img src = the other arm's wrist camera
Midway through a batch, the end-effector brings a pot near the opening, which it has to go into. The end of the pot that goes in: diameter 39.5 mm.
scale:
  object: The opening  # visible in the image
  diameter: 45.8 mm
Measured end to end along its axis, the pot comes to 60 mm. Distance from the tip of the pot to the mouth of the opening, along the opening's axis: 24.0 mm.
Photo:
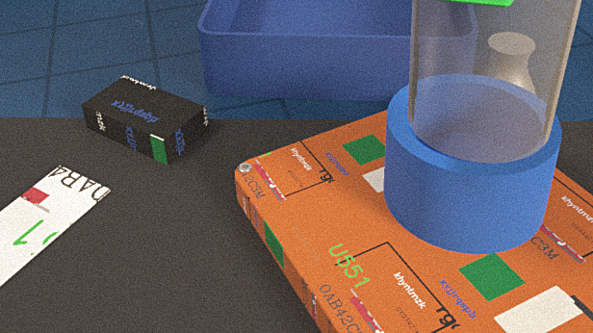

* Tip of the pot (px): (477, 118)
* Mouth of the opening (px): (471, 119)
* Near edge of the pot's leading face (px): (471, 161)
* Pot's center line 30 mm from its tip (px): (489, 28)
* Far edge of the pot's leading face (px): (481, 81)
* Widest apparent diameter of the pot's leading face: 144 px
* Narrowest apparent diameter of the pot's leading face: 80 px
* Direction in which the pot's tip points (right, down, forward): [0.07, 0.85, 0.53]
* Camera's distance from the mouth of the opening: 24.3 cm
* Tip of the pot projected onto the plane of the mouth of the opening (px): (468, 179)
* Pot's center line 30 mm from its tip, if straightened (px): (489, 28)
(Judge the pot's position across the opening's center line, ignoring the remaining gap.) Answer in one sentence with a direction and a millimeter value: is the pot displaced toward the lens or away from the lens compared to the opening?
It is displaced 31.5 mm toward the lens.
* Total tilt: 0°
